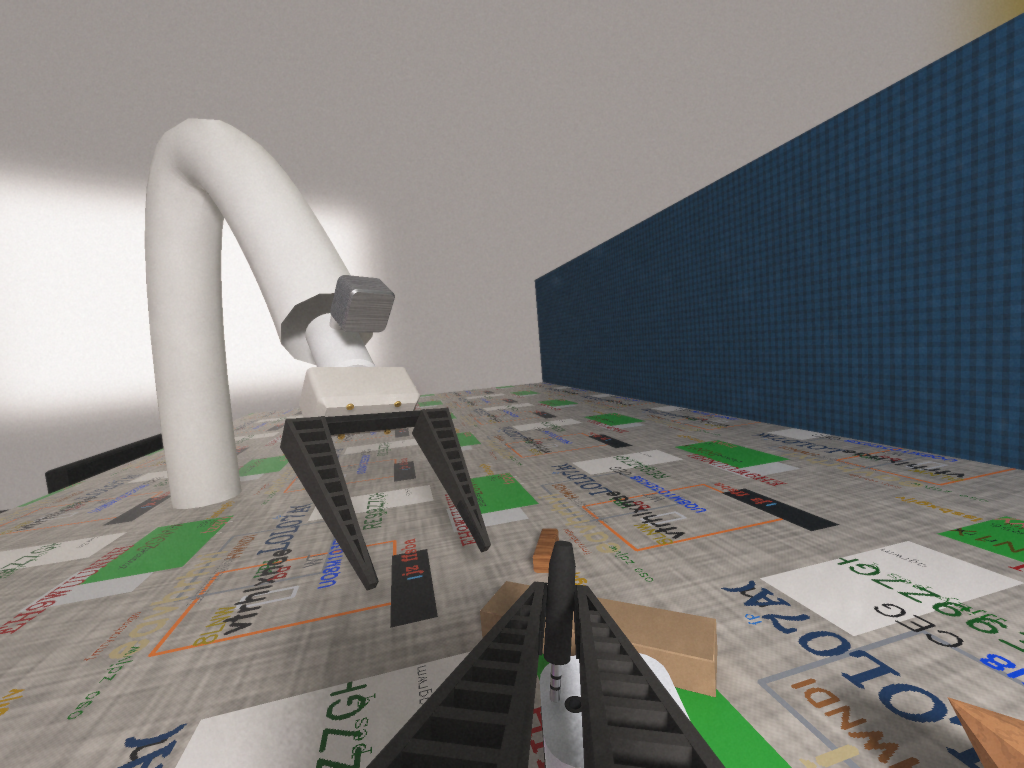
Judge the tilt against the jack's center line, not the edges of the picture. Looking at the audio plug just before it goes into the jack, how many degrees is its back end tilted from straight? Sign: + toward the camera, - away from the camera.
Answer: -7.1°

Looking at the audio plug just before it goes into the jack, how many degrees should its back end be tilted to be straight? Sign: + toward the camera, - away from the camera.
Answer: +7.1°

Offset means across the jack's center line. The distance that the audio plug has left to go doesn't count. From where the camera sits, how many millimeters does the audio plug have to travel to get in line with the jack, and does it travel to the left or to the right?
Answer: 7 mm, to the right

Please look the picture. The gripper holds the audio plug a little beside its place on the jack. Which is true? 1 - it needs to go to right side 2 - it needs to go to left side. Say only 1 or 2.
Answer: 1

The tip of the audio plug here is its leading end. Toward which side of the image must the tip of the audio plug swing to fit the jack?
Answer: Right

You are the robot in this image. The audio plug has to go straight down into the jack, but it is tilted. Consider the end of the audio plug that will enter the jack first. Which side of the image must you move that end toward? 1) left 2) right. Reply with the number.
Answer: 2

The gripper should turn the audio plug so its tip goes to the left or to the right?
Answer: So the tip goes to the right.
